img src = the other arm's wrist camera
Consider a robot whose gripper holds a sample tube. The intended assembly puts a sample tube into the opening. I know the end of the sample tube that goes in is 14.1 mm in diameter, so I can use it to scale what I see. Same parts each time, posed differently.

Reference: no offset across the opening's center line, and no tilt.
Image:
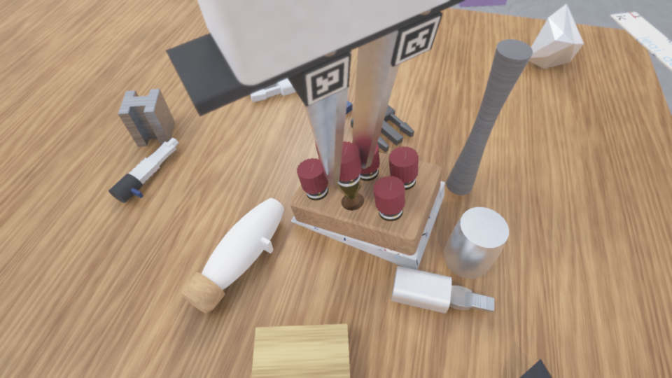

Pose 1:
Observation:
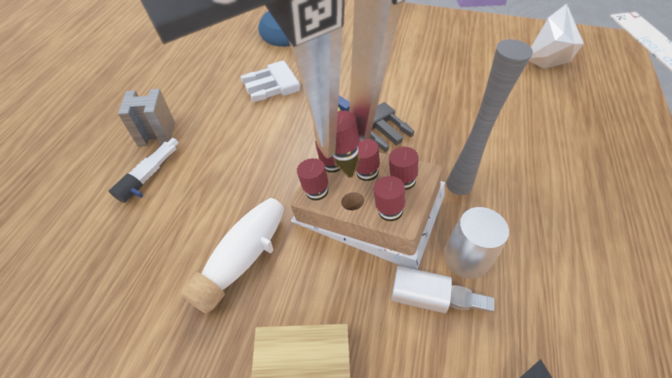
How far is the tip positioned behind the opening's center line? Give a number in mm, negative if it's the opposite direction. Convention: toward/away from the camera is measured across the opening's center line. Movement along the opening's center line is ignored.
-2.6

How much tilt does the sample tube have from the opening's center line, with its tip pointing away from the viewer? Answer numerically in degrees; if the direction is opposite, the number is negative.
-2.3

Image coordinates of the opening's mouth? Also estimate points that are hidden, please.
(352, 201)

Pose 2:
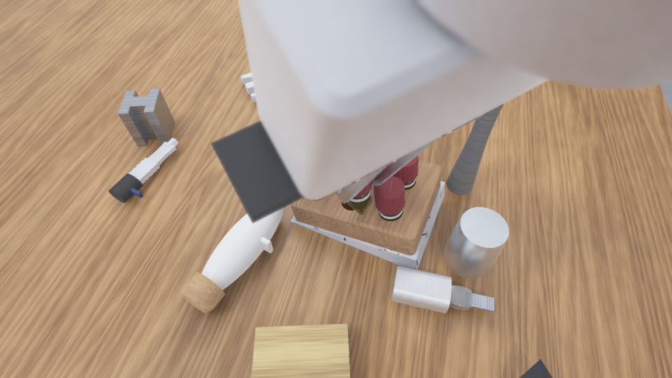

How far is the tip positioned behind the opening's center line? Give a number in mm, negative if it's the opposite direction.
-11.5

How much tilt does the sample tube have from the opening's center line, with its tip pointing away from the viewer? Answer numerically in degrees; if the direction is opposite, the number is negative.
0.0

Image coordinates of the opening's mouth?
(352, 201)

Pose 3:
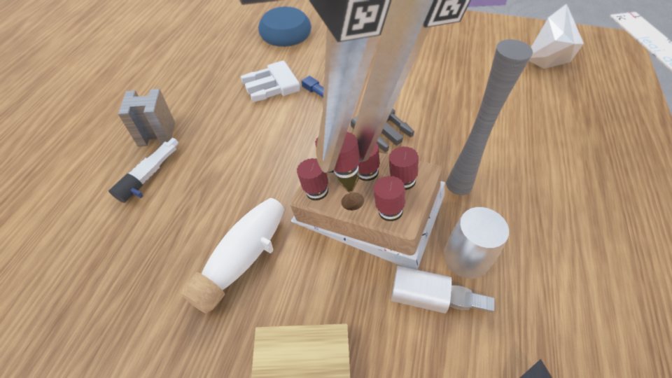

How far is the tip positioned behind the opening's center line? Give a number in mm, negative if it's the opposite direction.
0.0

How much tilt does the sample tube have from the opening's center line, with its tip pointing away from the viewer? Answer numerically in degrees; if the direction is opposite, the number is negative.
-0.2

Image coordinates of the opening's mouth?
(352, 201)

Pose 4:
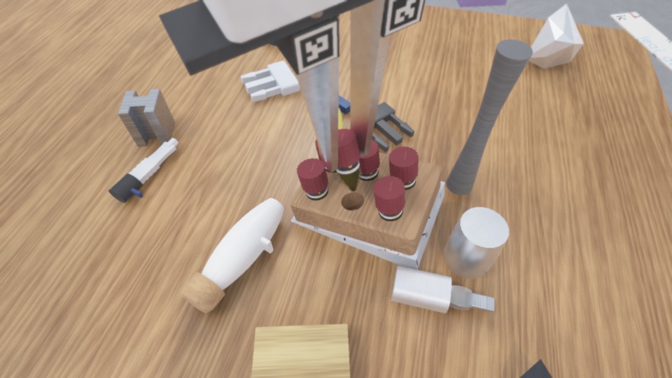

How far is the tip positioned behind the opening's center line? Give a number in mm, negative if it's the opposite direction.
2.4

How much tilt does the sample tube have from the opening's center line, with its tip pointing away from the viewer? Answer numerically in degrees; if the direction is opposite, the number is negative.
-8.2

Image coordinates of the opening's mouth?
(352, 201)

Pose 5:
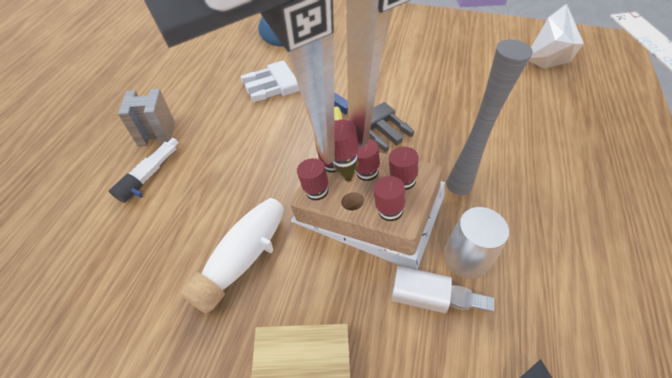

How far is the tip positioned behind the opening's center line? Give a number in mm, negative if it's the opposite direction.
2.5

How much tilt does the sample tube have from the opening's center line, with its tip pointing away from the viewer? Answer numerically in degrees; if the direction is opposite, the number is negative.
0.0

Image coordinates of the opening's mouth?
(352, 201)

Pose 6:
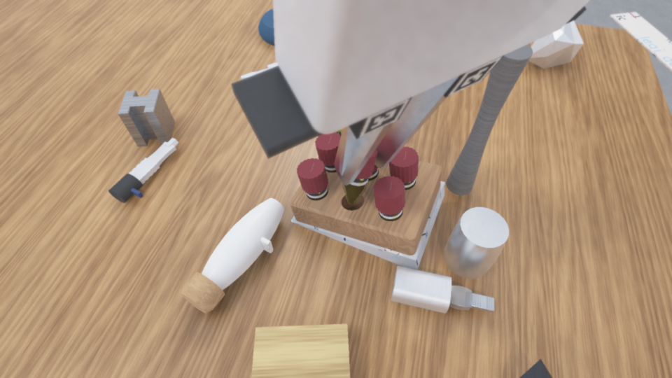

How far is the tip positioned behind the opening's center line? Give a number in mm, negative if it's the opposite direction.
-3.4

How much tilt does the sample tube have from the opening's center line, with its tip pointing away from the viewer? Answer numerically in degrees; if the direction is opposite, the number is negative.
-8.2

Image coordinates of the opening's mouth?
(352, 201)

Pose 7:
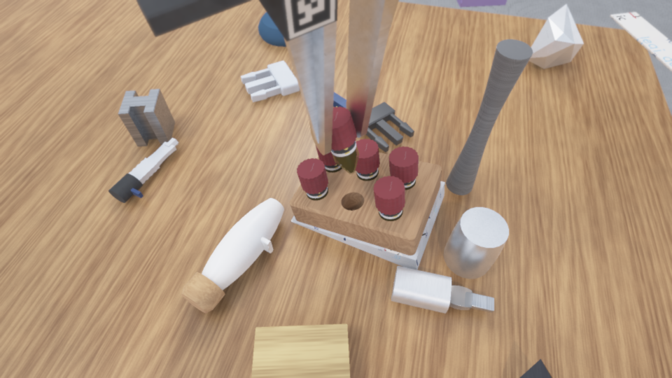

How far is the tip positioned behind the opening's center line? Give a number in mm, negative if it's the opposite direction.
-0.8

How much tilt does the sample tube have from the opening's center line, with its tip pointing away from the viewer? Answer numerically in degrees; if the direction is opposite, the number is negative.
-2.0

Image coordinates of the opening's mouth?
(352, 201)
